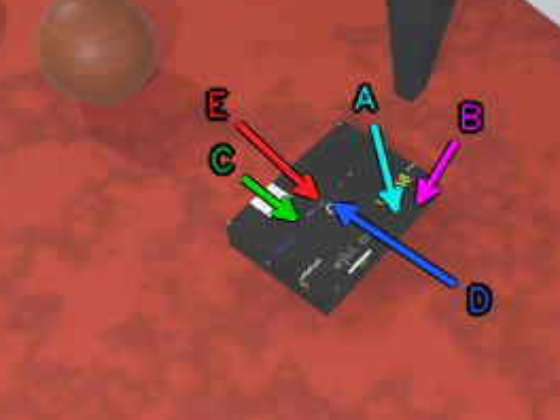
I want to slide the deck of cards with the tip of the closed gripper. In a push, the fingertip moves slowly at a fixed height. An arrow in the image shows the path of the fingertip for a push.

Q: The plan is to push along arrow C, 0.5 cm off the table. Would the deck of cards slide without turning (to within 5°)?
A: No
